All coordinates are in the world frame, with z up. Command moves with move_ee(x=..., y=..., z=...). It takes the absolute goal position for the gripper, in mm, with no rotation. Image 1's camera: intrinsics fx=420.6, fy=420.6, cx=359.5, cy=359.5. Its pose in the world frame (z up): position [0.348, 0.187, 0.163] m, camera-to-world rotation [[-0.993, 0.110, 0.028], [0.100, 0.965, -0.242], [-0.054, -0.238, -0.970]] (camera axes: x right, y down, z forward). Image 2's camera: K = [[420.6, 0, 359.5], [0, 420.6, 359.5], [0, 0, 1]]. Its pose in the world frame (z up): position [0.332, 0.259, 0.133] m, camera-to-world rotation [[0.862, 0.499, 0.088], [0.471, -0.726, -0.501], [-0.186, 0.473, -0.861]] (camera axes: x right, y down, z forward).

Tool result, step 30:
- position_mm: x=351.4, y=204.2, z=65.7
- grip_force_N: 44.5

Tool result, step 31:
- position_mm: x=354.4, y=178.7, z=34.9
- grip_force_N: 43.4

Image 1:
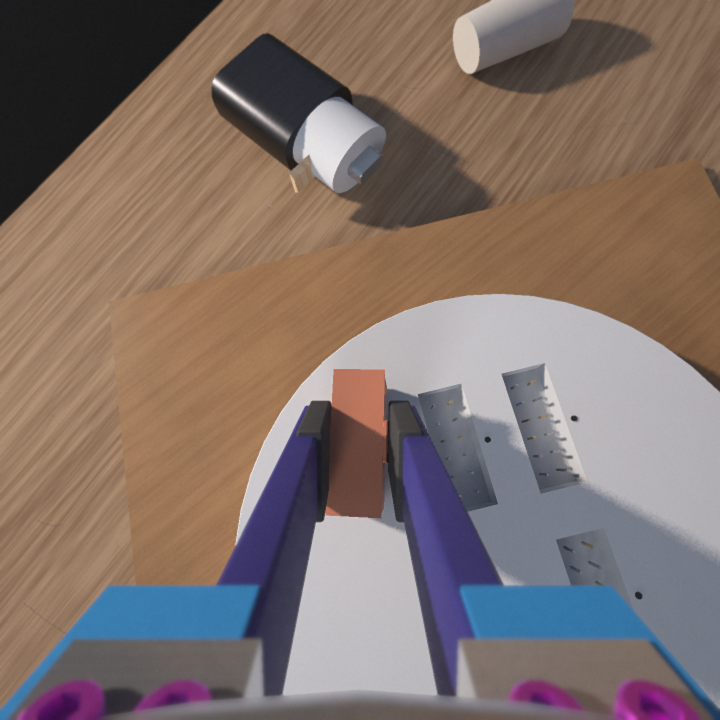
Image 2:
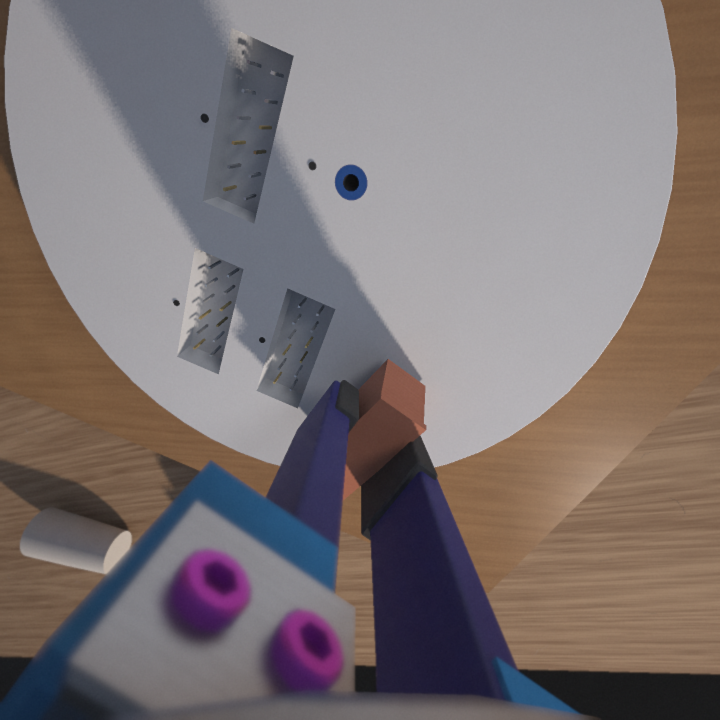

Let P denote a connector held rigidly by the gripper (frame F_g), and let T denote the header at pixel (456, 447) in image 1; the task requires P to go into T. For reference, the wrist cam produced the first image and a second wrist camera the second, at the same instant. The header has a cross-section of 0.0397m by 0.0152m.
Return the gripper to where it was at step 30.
move_ee(x=351.4, y=204.2, z=65.7)

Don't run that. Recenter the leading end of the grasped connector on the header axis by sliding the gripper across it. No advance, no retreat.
move_ee(x=324.4, y=182.7, z=34.9)
